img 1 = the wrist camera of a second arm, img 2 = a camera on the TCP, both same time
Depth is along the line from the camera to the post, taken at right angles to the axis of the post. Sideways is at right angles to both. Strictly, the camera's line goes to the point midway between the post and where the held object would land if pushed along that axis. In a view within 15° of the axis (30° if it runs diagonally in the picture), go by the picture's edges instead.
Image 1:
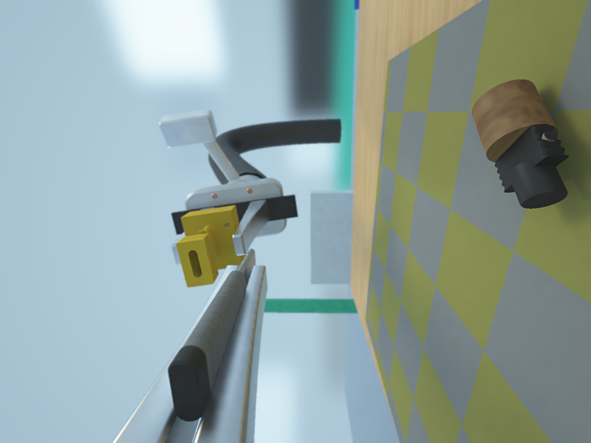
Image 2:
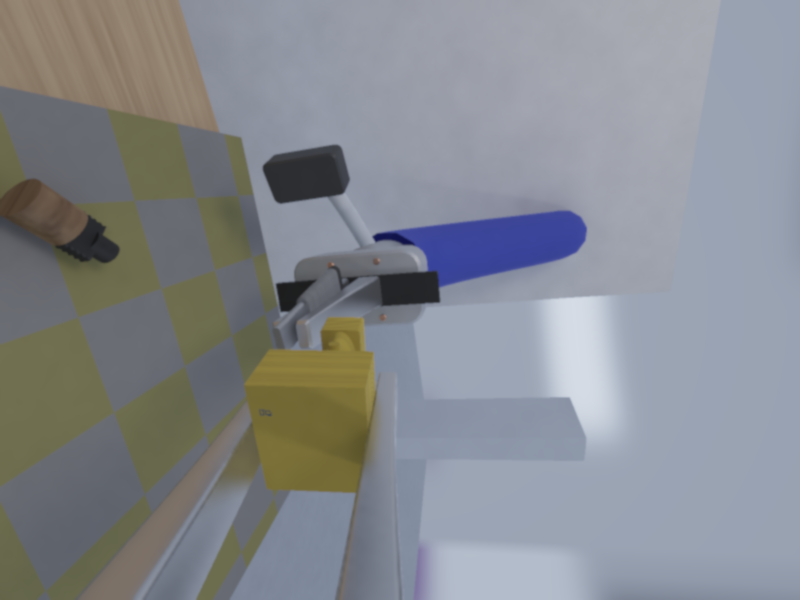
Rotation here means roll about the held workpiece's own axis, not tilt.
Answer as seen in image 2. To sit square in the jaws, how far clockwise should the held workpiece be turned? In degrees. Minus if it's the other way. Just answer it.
0
